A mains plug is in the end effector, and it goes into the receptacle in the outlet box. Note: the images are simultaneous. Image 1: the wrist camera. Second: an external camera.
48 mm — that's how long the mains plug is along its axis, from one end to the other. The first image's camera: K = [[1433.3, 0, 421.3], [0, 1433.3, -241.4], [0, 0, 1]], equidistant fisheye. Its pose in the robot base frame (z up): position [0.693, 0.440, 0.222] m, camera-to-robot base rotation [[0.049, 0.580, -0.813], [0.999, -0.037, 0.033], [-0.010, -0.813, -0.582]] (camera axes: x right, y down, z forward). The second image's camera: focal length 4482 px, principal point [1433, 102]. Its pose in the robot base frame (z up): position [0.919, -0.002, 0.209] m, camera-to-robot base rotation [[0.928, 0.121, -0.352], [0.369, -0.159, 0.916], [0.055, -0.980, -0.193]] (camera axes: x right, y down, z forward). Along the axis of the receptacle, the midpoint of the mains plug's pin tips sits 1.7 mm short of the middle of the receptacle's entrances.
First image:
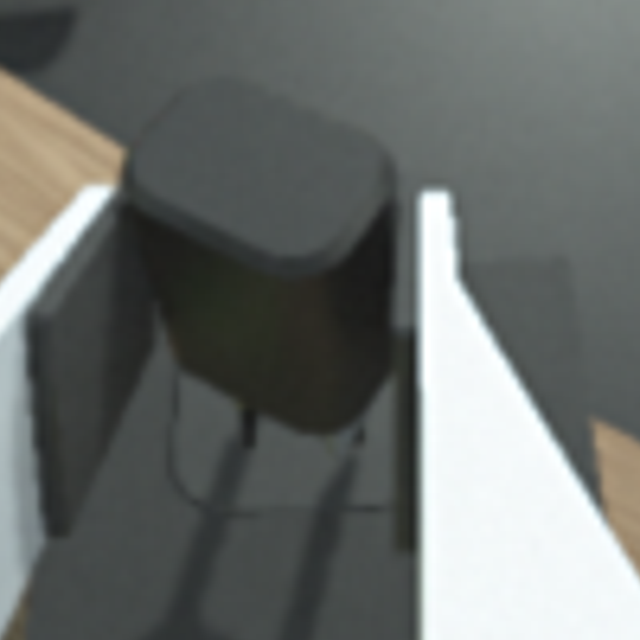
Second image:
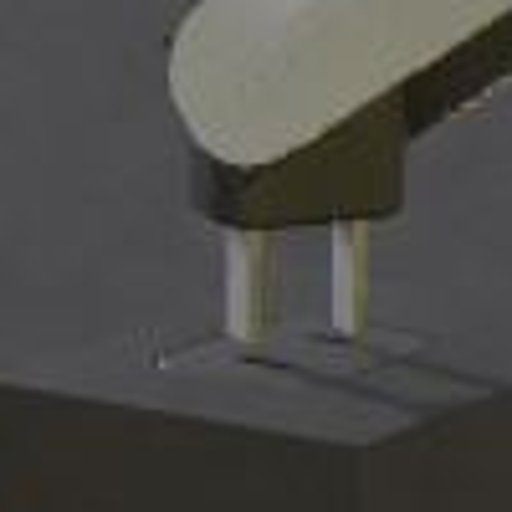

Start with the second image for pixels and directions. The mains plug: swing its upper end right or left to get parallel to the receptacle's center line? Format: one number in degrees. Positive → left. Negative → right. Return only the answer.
-0.1
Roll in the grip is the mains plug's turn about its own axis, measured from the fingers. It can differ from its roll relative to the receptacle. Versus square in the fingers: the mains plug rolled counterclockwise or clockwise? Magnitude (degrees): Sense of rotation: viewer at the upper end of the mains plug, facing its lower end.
29.7° clockwise
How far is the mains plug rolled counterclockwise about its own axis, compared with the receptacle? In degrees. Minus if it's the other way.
-32.5
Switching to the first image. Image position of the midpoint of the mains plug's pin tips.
[299, 413]
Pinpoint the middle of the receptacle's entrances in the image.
[300, 420]
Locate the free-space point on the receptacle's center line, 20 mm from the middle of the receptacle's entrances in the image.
[286, 332]
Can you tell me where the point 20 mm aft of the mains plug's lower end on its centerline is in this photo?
[283, 325]
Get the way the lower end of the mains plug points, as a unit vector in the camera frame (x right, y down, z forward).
[0.02, 0.81, 0.59]
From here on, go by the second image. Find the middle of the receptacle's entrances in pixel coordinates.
[296, 350]
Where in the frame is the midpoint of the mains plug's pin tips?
[296, 336]
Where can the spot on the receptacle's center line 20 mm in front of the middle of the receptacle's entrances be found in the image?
[297, 185]
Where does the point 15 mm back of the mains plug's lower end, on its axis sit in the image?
[297, 212]
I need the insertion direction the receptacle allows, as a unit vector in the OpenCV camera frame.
[-0.05, 0.98, 0.19]
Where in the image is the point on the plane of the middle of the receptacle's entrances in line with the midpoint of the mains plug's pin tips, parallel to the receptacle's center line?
[296, 350]
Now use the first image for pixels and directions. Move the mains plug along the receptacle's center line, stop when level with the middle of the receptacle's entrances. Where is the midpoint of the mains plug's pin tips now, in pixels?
[301, 420]
